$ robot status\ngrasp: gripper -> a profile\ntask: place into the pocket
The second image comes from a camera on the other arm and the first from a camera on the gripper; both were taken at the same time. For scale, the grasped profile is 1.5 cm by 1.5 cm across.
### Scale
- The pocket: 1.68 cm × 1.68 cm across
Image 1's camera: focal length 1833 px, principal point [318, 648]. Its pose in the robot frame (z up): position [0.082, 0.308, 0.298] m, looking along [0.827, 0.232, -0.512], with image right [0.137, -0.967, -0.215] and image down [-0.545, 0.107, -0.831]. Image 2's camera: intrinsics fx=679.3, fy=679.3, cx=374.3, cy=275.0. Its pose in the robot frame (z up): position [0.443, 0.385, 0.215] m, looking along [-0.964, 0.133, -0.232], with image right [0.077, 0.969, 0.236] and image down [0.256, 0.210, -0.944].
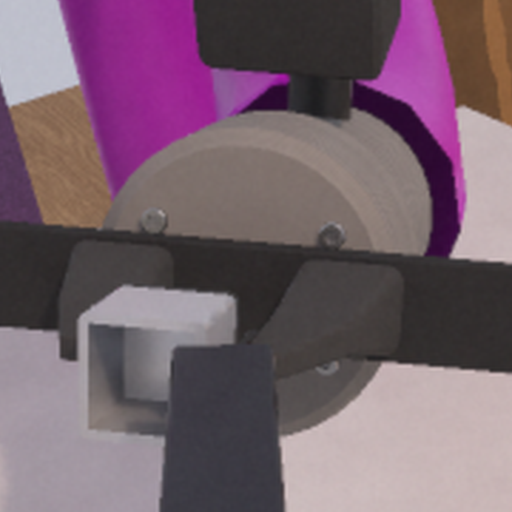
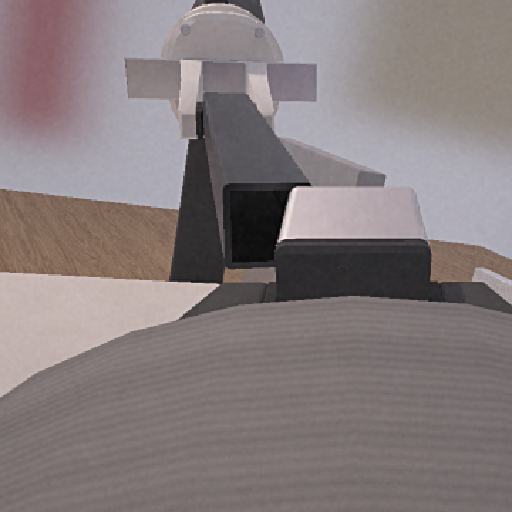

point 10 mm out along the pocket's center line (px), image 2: [353, 223]
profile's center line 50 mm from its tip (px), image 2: [244, 163]
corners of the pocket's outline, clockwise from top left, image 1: [88, 323], [195, 332], [193, 439], [88, 429]
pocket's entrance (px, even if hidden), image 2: [353, 245]
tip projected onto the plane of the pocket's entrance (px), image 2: [264, 239]
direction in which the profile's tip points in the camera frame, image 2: [0.25, 0.36, -0.90]

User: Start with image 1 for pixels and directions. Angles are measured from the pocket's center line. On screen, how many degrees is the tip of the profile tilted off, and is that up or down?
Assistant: 4.5°, up
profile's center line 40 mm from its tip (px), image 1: [224, 493]
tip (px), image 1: [224, 393]
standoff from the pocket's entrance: 5.8 mm
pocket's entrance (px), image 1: [141, 381]
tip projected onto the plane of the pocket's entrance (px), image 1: [232, 383]
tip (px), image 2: [268, 226]
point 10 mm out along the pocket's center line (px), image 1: [123, 398]

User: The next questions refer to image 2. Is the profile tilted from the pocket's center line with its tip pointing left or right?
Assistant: right

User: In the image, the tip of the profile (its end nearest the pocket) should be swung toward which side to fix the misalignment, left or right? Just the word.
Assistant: left

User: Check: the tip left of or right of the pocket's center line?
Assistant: left

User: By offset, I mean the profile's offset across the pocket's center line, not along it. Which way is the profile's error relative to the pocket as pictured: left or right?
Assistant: Left
